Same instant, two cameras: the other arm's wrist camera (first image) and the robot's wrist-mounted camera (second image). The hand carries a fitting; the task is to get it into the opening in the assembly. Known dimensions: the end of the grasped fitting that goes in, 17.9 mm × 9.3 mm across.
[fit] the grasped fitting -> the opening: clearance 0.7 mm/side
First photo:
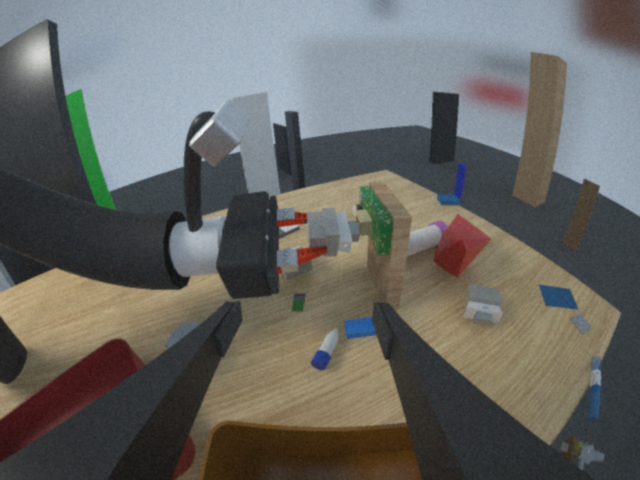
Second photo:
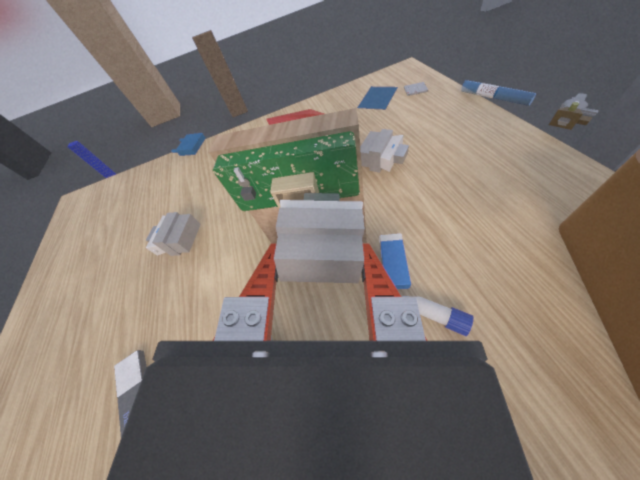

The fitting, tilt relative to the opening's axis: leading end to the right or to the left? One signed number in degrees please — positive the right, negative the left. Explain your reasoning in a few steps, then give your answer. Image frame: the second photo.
Leading end at (321, 199)
30 mm back along its center line: (320, 244)
If it were straight, that would be at (321, 248)
The difference has a component of 2.4 px to the left
At about 2.19 px/mm, that's 2.4 / 2.19 = 1.1 mm
Its back end leans asin(1.1 / 30) = 2° that way, so its leading end points to the right
=> 2
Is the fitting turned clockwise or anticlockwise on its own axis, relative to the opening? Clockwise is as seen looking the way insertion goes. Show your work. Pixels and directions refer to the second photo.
Across its leading end, its midline runs from (305, 199) to (337, 200)
Matched to the opening, that would run from (306, 201) to (337, 197)
So it's rolled about 11° clockwise
=> clockwise
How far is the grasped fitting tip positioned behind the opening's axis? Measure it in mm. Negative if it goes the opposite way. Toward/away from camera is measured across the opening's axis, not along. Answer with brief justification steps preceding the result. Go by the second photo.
The second photo: leading end at (321, 199), opening at (295, 198)
The first photo: leading end at (357, 231), opening at (358, 222)
Let g be the gap along the axis, d the offset away from the second photo's camera, and s the offset to the right in the second photo
s ≈ 14.1 mm
In the second photo it looks -0.8 mm out along the axis: 0.73 g + 0.68 d - 0.05 s = -0.8
In the first photo it looks 1.0 mm out along the axis: 0.98 g + 0.13 d - 0.13 s = 1.0
Solving: g = 3.4 mm, d = -3.8 mm
=> -3.8
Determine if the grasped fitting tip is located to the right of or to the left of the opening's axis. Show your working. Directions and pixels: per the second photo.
Leading end at (321, 199), opening at (295, 198)
Gap along the axis ≈ 3.4 mm
Pushed straight in, it lands at (321, 195)
Its miss has a component of 26.1 px to the right
Scale that way ≈ 1.85 px/mm
Offset = 26.1 / 1.85 = 14.1 mm
=> right
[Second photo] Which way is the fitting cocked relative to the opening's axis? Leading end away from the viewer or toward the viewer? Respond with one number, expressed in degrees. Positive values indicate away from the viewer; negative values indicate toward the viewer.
6
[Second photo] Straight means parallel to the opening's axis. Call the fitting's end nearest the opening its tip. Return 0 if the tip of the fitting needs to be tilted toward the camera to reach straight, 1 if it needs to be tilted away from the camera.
0
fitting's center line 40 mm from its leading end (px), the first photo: (313, 231)
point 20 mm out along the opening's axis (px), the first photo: (337, 225)
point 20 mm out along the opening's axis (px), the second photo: (293, 228)
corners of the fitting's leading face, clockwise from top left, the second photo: (305, 192), (338, 193), (337, 206), (306, 205)
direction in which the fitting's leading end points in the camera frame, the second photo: [0.03, -0.78, 0.63]
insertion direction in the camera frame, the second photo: [0.00, -0.84, 0.55]
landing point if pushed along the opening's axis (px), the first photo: (361, 230)
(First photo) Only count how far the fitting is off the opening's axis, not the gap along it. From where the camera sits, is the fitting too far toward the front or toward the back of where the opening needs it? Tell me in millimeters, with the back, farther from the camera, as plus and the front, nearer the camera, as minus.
-12.6 mm
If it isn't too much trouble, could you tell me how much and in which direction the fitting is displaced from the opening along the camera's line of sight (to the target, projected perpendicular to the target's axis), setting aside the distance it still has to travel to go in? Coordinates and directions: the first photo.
12.6 mm toward the camera
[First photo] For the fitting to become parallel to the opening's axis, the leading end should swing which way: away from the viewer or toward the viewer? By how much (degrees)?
toward, 3°
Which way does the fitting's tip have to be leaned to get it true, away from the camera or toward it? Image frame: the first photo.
Toward
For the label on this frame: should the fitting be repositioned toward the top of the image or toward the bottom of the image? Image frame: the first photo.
Top
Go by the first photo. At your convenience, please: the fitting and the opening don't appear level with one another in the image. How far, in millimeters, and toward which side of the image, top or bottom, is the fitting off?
Toward the bottom, 7.5 mm
